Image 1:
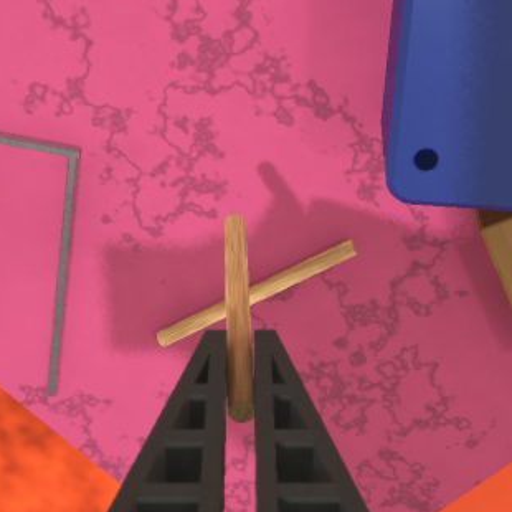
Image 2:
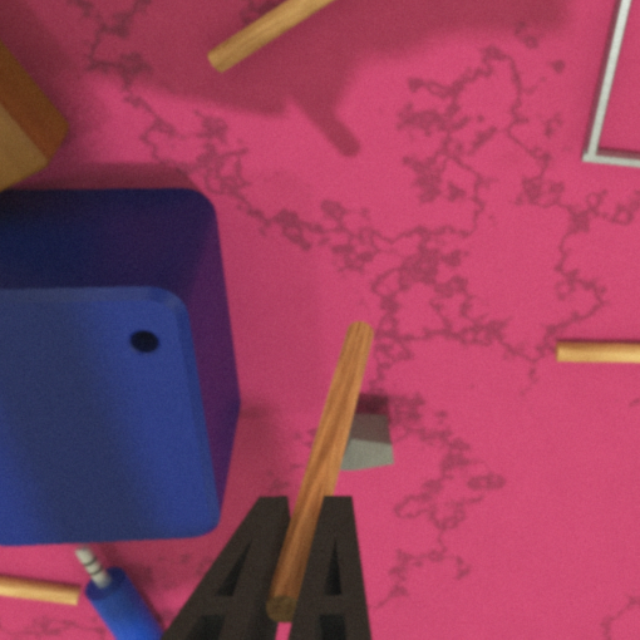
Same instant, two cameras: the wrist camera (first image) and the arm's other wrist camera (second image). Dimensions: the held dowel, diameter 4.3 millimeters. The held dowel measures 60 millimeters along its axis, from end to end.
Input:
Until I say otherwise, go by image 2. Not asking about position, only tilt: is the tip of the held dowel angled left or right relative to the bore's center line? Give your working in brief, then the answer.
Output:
Tip at [360, 332]
50 mm back along its center line: [301, 547]
If it were straight, that would be at [352, 570]
The difference has a component of 54.9 px left
At about 8.2 px/mm, that's 54.9 / 8.2 = 6.7 mm
Its back end leans asin(6.7 / 50) = 8° that way, so its tip points right
=> Right

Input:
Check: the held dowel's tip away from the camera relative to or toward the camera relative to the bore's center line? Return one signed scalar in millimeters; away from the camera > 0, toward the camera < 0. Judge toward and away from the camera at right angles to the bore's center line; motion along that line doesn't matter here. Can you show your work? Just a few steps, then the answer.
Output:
Image 2: tip at [360, 332], bore at [144, 343]
Image 1: tip at [234, 223], bore at [426, 160]
Let g be the gap along the axis, d the offset away from image 2's camera, and s the offset to the right in image 2
s ≈ 34.8 mm
In image 2 it looks -10.9 mm out along the axis: 0.62 g + 0.78 d - 0.11 s = -10.9
In image 1 it looks 5.0 mm out along the axis: 0.36 g - 0.81 d - 0.47 s = 5.0
Solving: g = 14.0 mm, d = -20.2 mm
=> -20.2

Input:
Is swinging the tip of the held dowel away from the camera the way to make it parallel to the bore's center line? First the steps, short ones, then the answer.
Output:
Tip at [360, 332]
50 mm back along its center line: [301, 547]
If it were straight, that would be at [352, 570]
The difference has a component of 13.3 px toward the camera
At about 5.79 px/mm, that's 13.3 / 5.79 = 2.3 mm
Its back end leans asin(2.3 / 50) = 3° that way, so its tip points away from the camera
=> No

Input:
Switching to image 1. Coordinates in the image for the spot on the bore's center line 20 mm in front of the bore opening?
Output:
[433, 198]

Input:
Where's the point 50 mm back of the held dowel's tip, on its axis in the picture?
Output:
[240, 372]

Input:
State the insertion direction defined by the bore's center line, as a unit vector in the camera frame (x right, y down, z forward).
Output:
[0.09, -0.43, 0.90]

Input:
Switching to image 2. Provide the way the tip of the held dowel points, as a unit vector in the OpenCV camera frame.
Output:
[0.01, -0.48, 0.88]

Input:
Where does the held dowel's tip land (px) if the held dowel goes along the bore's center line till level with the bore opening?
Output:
[361, 285]

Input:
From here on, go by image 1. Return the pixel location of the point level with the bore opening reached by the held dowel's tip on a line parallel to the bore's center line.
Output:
[241, 196]

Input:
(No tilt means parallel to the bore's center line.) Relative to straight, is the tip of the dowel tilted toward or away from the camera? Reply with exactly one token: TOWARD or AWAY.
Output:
TOWARD

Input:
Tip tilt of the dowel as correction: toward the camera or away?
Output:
As correction, the tip should be tilted 5° away from the camera.

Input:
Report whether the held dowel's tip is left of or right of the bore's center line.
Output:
Left

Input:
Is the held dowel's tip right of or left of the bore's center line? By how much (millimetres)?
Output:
Left, 39.0 mm
